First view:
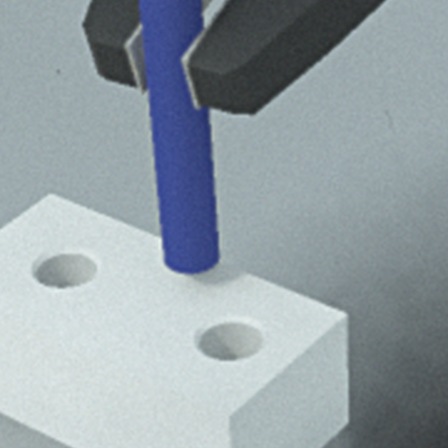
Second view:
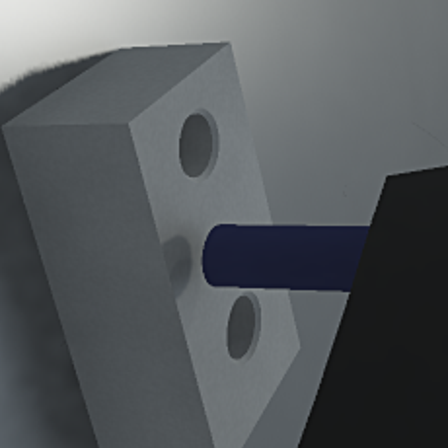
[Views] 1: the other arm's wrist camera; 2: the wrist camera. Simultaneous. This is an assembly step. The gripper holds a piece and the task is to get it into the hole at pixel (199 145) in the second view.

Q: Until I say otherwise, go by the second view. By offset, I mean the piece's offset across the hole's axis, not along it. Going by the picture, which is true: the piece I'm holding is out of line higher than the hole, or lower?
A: lower
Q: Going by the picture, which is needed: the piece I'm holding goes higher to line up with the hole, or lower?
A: higher
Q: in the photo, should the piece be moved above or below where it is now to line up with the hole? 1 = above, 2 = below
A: 1
